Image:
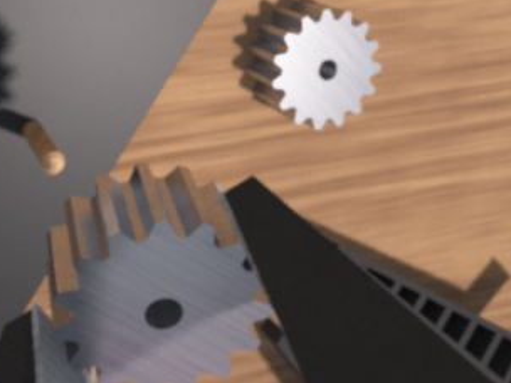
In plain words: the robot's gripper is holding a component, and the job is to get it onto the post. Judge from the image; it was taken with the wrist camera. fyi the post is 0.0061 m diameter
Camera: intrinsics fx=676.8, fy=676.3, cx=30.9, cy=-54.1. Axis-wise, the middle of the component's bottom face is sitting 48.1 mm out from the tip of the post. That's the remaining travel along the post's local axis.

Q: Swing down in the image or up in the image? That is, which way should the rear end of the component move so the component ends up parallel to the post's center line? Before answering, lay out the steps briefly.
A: Leading end at (144, 247)
10 mm back along its center line: (156, 289)
If it were straight, that would be at (166, 278)
The difference has a component of 10.7 px down in the image
At about 5.42 px/mm, that's 10.7 / 5.42 = 2.0 mm
Its rear end leans asin(2.0 / 10) = 12° that way, so its leading end points up in the image
Answer: Up

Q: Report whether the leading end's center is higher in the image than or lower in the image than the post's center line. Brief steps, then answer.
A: Leading end at (144, 247), post at (54, 164)
Gap along the axis ≈ 48.1 mm
Pushed straight on, it lands at (70, 147)
Its miss has a component of 15.9 px up in the image
Scale that way ≈ 3.75 px/mm
Offset = 15.9 / 3.75 = 4.2 mm
Answer: Higher

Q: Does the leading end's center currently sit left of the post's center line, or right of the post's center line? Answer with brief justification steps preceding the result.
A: Leading end at (144, 247), post at (54, 164)
Gap along the axis ≈ 48.1 mm
Pushed straight on, it lands at (70, 147)
Its miss has a component of 16.2 px right
Scale that way ≈ 3.78 px/mm
Offset = 16.2 / 3.78 = 4.3 mm
Answer: Right

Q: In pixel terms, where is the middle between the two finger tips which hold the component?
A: (150, 280)

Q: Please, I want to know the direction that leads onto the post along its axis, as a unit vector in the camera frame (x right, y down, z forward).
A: [-0.23, -0.10, 0.97]

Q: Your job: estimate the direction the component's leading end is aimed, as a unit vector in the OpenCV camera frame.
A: [-0.05, -0.30, 0.95]

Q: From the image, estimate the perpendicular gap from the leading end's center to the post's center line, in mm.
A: 6.0 mm
